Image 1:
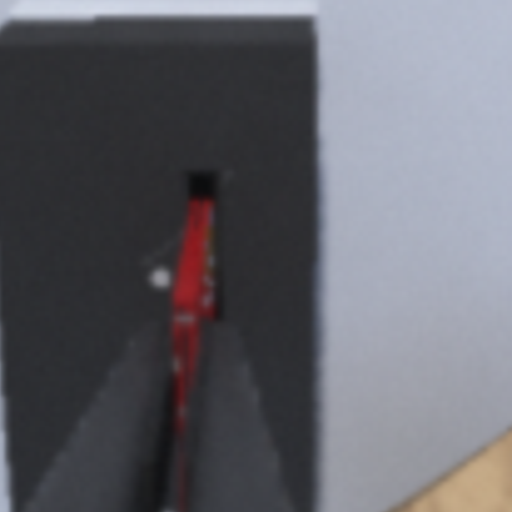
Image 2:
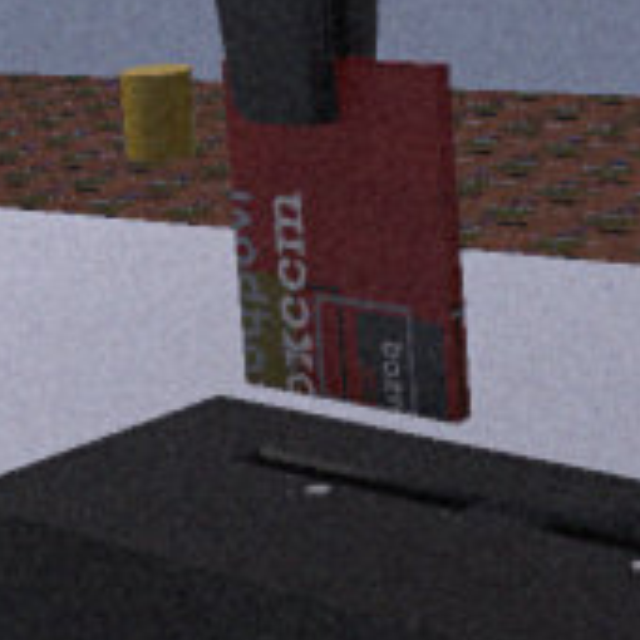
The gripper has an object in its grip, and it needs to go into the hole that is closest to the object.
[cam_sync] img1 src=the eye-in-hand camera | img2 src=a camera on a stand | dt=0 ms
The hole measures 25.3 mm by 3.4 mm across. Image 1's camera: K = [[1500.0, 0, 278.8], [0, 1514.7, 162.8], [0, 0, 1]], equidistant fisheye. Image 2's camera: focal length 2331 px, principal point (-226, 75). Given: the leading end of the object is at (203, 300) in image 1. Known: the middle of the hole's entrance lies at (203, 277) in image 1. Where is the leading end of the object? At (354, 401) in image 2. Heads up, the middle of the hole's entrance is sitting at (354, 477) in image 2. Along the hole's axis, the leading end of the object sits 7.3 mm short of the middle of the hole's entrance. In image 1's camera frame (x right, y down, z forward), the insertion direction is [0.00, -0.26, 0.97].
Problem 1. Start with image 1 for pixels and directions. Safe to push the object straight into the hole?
Yes. It's lined up and straight, so guide it straight in.
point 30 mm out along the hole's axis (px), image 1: (189, 374)
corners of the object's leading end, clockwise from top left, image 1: (192, 200), (211, 200), (214, 396), (196, 395)
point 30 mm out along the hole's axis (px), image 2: (332, 160)
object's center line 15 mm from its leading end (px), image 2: (343, 242)
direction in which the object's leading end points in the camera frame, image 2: [0.10, 0.99, 0.14]
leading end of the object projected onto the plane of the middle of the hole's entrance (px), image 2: (359, 477)
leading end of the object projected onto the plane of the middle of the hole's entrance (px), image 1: (206, 279)
